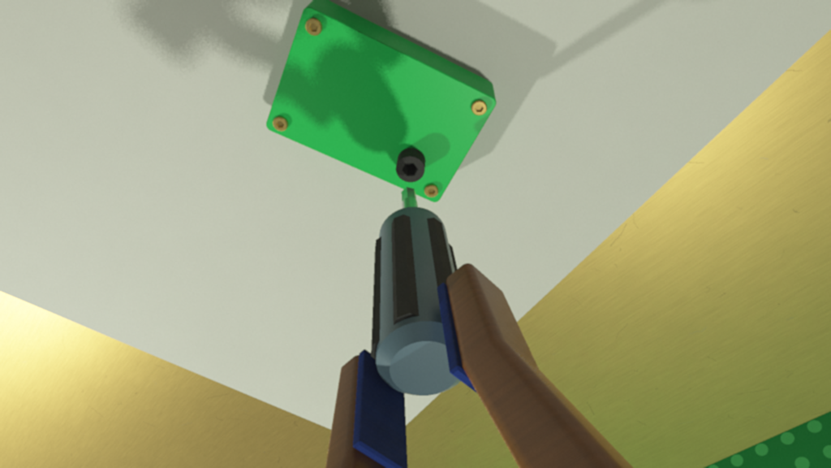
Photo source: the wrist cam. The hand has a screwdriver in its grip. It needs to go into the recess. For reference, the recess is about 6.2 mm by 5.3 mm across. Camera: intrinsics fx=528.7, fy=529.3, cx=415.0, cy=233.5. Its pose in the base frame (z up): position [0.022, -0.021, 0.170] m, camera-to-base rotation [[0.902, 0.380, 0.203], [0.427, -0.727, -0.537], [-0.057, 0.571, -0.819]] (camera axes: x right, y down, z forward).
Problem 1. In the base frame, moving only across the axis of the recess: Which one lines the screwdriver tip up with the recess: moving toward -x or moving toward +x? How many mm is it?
1.6 mm -x

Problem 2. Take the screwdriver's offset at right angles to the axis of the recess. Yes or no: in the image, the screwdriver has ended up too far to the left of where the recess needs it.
No

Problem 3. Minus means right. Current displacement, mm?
-0.6 mm

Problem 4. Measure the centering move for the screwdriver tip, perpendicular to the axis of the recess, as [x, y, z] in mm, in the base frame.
[-1.6, 2.8, 0.0]

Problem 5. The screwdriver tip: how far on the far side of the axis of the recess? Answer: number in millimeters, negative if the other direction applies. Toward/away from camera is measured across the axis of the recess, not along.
3.1

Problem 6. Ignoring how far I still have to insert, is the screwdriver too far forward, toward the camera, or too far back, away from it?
It's too far back.

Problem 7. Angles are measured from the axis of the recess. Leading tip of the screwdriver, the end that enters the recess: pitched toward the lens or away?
Away

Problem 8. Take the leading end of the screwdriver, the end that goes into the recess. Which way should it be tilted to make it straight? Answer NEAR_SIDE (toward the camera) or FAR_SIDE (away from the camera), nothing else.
NEAR_SIDE

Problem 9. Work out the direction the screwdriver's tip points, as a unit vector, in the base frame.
[-0.04, -0.15, -0.99]

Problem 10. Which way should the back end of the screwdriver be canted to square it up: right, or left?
It should be canted left.

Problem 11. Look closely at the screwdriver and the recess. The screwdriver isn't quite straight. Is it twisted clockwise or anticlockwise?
clockwise

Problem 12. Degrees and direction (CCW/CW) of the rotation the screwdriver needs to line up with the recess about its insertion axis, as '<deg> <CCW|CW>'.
20 CCW

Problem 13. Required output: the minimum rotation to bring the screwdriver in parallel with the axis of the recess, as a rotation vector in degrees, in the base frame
[9, -3, 0]

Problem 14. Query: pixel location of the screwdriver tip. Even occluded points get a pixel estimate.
(408, 193)

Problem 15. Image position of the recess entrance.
(410, 169)

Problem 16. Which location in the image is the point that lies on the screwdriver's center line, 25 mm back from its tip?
(411, 222)

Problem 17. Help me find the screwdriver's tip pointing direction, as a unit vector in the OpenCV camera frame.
[-0.05, -0.47, 0.88]

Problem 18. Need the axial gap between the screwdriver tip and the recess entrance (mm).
13.1

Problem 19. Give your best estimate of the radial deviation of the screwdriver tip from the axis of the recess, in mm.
3.2
